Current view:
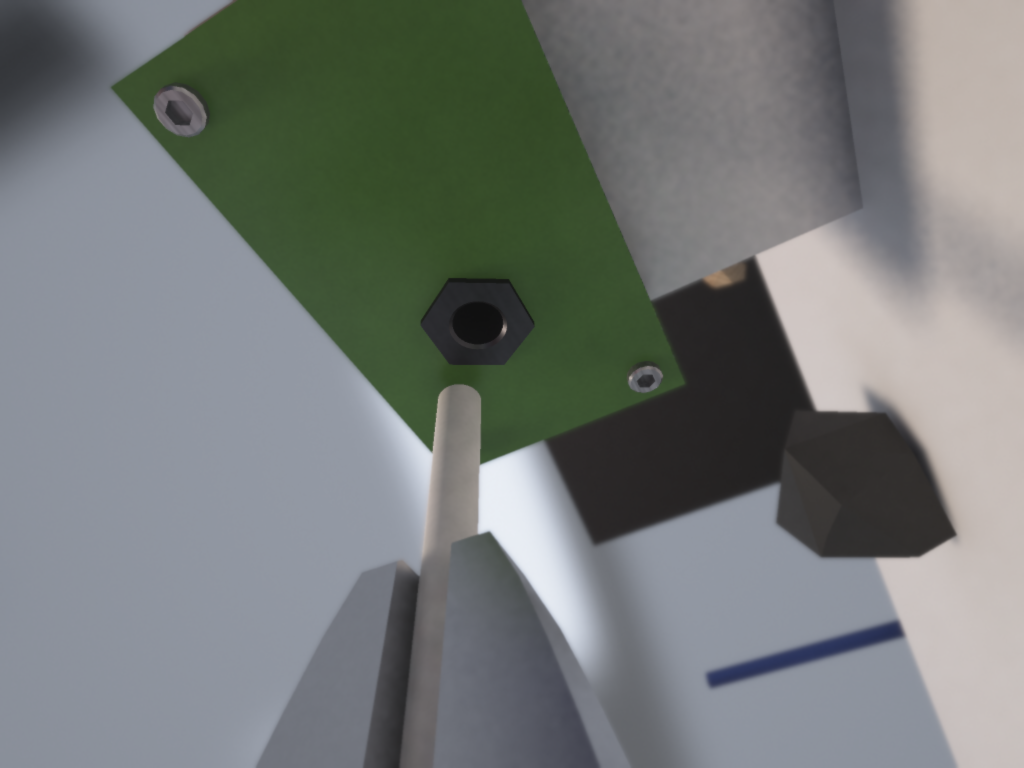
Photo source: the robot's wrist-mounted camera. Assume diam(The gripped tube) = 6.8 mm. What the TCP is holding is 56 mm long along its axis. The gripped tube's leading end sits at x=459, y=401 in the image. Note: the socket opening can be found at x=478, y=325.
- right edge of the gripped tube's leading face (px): x=481, y=401
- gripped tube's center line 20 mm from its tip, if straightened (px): x=459, y=500
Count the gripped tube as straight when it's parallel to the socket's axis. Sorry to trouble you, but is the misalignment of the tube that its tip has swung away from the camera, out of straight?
Yes
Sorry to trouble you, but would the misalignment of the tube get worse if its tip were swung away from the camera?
Yes
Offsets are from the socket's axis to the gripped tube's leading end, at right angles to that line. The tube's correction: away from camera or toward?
Toward the camera.
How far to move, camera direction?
13.0 mm toward the camera.
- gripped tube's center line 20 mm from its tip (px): x=453, y=496
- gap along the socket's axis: 2.1 mm
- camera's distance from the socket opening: 9.4 cm
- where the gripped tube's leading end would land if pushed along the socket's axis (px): x=459, y=392
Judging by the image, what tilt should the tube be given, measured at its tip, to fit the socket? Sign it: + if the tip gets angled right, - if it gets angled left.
-2°
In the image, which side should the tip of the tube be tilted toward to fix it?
Left
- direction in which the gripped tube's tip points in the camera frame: [-0.03, -0.61, 0.79]
